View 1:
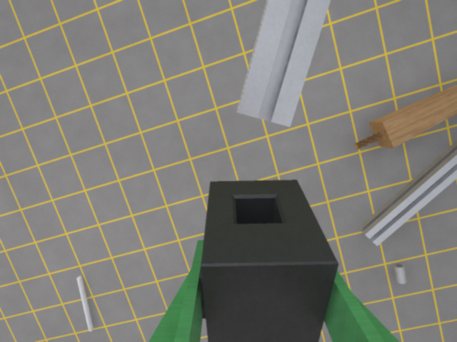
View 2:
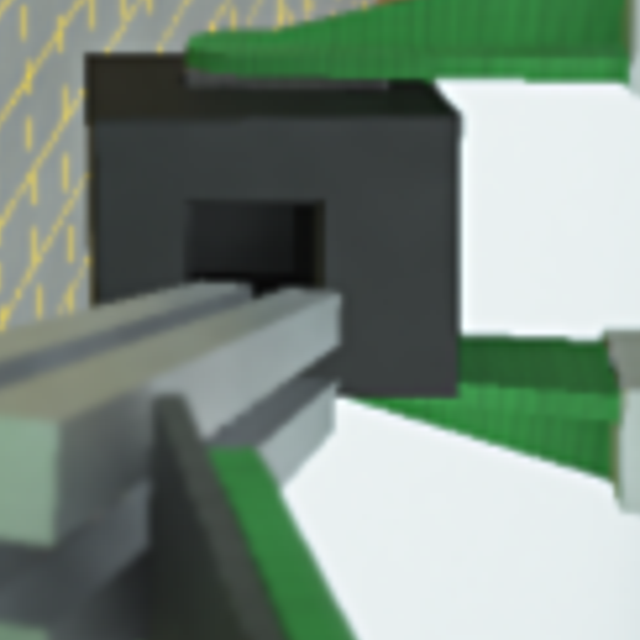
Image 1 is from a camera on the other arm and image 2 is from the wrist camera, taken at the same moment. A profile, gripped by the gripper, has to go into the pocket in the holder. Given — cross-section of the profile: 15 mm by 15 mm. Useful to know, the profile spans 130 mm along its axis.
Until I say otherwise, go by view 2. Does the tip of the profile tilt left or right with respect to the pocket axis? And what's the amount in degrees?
right, 8°
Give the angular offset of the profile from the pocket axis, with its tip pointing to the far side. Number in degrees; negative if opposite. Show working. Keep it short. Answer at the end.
Tip at (267, 355)
50 mm back along its center line: (188, 399)
If it were straight, that would be at (336, 571)
The difference has a component of 185.9 px to the near side
At about 11.11 px/mm, that's 185.9 / 11.11 = 16.7 mm
Its tail end leans asin(16.7 / 50) = 20° that way, so its tip points to the far side
Answer: 20
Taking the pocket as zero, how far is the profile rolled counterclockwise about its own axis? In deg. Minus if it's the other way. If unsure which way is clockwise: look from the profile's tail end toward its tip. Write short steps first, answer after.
Across its tip, its midline runs from (265, 424) to (270, 287)
Matched to the pocket, that would run from (267, 424) to (267, 287)
So it's rolled about 2° clockwise
Answer: -2
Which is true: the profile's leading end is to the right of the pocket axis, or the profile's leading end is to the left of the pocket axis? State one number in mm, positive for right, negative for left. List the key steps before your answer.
Tip at (267, 355), pocket at (253, 264)
Gap along the axis ≈ 31.9 mm
Pushed straight in, it lands at (238, 263)
Its miss has a component of 14.3 px left
Scale that way ≈ 8.0 px/mm
Offset = 14.3 / 8.0 = 1.8 mm
Answer: -1.8
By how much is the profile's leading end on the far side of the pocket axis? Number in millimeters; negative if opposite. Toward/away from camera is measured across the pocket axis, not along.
-0.7
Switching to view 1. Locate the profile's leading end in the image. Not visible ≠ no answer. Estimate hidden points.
(260, 119)
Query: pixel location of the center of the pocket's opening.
(257, 207)
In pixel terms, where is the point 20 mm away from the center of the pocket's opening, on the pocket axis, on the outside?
(259, 157)
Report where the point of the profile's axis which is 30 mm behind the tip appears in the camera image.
(291, 13)
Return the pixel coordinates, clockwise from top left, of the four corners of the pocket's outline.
(235, 196), (275, 195), (283, 221), (236, 222)
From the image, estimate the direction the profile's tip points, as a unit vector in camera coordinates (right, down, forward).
[-0.26, 0.94, 0.23]
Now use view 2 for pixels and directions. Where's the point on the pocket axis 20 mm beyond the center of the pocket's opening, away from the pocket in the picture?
(272, 319)
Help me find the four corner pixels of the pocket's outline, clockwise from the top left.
(191, 207), (315, 206), (315, 322), (192, 322)
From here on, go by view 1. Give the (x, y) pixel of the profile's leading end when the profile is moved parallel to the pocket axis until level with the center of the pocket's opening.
(257, 204)
